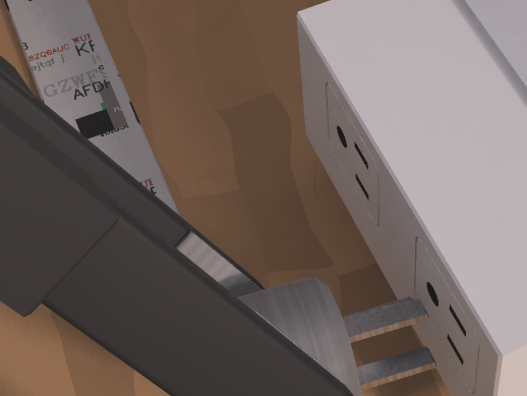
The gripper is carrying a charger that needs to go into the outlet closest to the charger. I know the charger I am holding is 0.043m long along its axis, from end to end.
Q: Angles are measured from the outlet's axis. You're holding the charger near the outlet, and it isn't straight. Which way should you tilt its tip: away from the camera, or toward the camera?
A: away

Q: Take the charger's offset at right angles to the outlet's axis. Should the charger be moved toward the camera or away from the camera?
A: toward the camera

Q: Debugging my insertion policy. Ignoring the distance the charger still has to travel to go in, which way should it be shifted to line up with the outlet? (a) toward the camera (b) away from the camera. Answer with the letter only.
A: a

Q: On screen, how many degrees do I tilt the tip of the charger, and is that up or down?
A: 7°, up

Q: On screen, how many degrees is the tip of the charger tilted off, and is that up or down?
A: 7°, down
